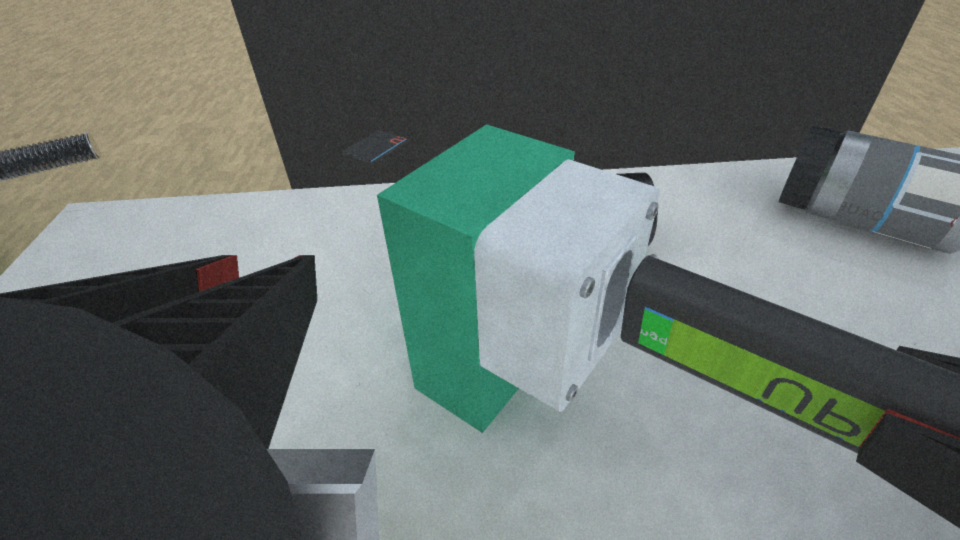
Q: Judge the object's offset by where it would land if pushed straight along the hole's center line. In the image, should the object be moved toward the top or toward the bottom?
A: Bottom
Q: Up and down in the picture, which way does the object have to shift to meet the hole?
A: Down
